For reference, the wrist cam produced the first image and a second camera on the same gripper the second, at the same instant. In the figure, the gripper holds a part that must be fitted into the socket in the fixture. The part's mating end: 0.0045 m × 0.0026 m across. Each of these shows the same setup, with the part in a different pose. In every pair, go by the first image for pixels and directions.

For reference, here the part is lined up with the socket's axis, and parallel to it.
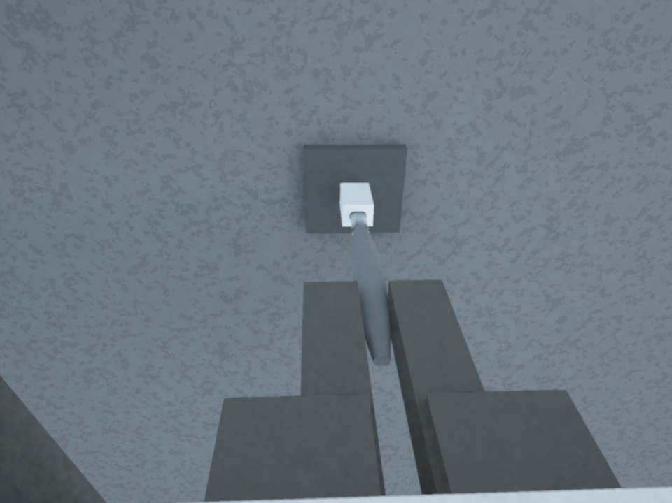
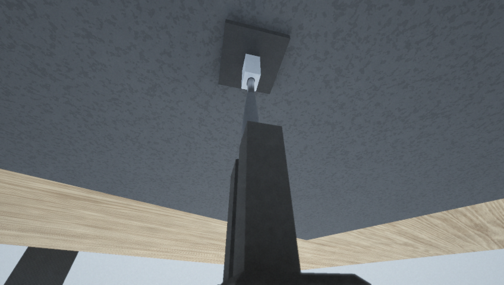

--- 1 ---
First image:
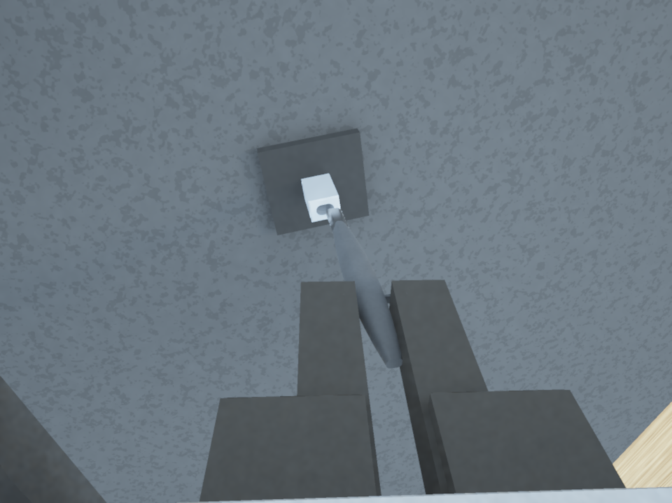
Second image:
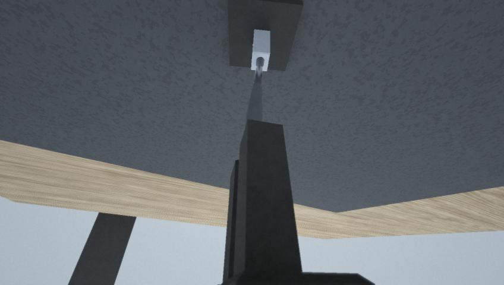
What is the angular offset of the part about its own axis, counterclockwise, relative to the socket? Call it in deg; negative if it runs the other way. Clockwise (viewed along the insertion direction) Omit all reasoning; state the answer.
-8.4

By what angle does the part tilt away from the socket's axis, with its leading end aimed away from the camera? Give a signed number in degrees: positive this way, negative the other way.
-2.0

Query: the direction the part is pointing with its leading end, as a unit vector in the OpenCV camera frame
[-0.20, -0.56, 0.80]
